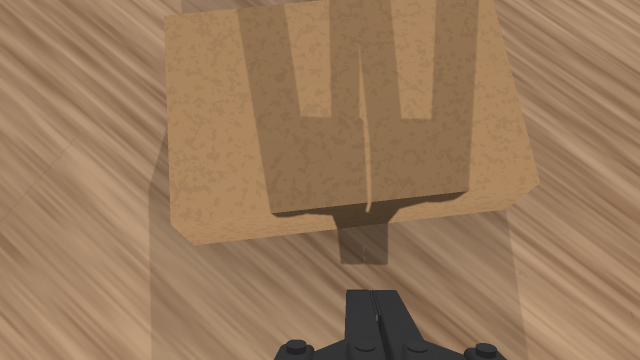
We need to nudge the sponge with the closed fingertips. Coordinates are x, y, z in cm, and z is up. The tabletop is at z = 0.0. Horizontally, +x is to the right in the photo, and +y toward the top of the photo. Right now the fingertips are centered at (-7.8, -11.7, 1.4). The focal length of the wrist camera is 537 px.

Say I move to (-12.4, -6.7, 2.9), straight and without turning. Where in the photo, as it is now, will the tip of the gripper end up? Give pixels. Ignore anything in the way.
(223, 140)

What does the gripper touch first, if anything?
The sponge

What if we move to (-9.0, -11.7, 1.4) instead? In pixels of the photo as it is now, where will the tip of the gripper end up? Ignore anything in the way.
(331, 310)

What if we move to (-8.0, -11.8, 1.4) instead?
(366, 312)
